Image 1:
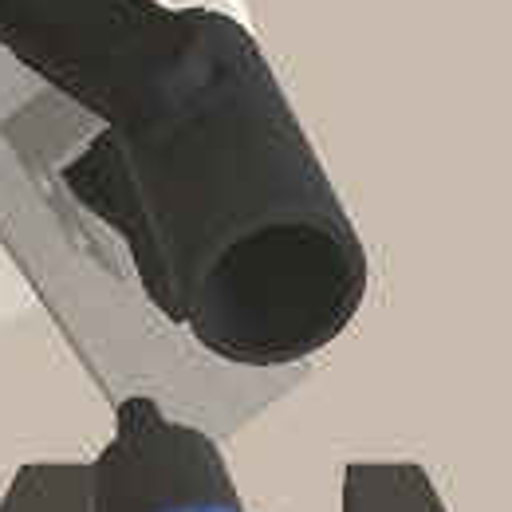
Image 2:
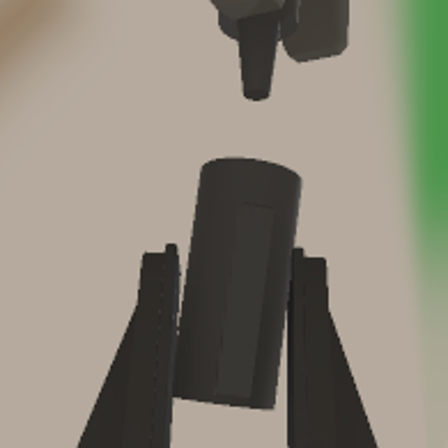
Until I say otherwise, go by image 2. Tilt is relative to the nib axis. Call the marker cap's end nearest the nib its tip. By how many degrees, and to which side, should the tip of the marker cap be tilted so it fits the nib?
6° to the left
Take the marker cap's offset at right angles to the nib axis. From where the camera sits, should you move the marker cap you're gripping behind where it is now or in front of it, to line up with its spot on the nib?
In front
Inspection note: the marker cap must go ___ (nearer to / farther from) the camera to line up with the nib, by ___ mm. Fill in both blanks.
Nearer to, 14.5 mm
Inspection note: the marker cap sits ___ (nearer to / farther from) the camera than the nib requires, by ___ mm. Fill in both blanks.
Farther from, 14.5 mm
